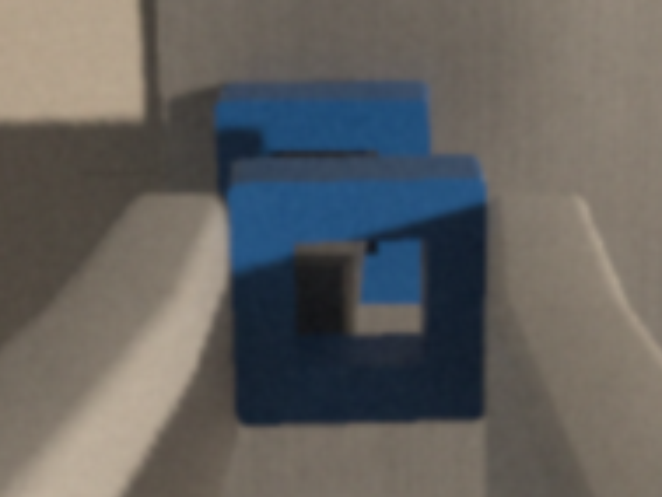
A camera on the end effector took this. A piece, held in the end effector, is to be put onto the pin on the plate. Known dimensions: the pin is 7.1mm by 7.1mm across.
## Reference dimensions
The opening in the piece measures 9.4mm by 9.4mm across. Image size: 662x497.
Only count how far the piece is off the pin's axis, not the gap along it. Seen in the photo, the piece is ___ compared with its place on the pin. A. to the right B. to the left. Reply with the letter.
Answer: A
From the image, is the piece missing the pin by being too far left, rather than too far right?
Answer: No
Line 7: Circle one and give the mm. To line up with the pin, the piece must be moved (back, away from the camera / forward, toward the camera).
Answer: Back, away from the camera, 2.9 mm
